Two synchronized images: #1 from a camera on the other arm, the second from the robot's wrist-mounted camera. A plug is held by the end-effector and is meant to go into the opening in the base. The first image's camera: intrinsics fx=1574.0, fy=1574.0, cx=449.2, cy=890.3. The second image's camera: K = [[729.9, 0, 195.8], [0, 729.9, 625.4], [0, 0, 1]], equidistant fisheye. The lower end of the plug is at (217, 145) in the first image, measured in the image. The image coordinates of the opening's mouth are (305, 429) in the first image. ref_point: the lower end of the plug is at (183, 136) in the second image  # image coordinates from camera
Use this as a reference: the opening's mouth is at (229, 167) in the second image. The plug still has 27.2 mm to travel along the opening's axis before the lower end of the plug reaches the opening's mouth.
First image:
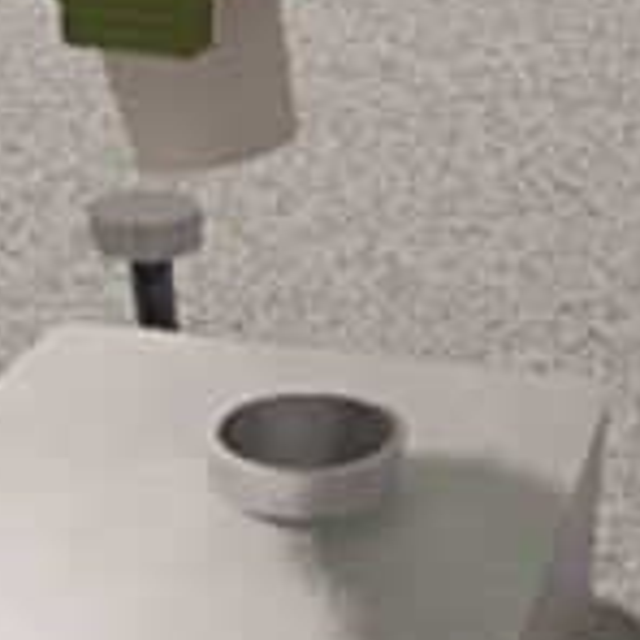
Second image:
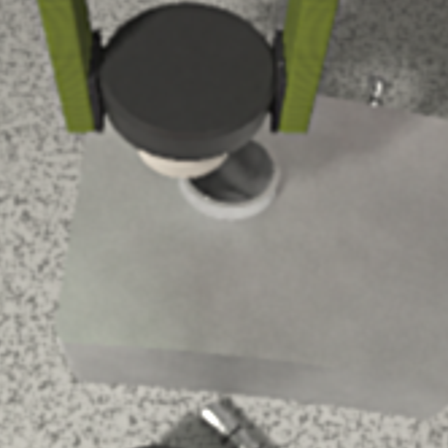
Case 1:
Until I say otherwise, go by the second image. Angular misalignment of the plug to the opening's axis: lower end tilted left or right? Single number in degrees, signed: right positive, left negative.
-2
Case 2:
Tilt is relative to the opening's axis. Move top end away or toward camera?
away
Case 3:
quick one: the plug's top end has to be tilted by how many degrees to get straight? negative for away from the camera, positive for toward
-10°
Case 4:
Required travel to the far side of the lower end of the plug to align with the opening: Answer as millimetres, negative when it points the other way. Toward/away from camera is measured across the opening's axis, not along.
12
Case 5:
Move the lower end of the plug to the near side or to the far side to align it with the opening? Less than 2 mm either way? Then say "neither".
far side
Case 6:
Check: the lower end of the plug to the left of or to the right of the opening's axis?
left
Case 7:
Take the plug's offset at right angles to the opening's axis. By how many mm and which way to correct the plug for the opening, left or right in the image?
10 mm right
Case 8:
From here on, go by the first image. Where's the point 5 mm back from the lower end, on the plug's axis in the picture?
(206, 96)
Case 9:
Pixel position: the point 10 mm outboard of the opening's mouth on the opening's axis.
(301, 344)
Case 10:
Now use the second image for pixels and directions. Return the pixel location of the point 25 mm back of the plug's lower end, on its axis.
(187, 73)
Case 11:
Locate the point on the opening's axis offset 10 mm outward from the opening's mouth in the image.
(233, 143)
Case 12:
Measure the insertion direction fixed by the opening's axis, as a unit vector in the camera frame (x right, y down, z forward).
[-0.03, -0.04, 1.00]
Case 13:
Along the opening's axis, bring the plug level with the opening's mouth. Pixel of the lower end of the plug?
(181, 204)
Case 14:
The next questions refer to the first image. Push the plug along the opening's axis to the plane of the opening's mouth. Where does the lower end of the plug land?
(235, 384)
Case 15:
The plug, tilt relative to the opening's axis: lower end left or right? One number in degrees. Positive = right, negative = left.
10
